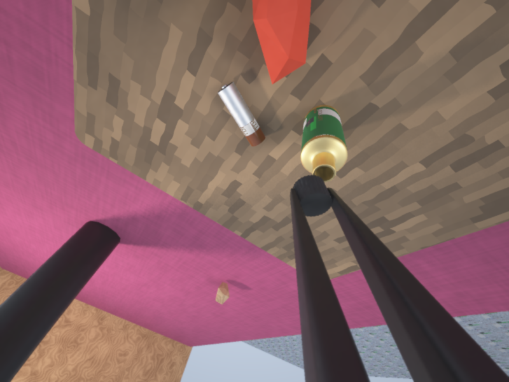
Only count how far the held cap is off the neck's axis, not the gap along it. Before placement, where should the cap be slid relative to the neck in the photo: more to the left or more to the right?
It should be slid more to the right.
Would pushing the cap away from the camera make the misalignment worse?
Yes
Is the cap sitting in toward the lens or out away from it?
out
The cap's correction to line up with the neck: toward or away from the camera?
Toward
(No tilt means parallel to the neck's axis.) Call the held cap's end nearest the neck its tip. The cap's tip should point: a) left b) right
b
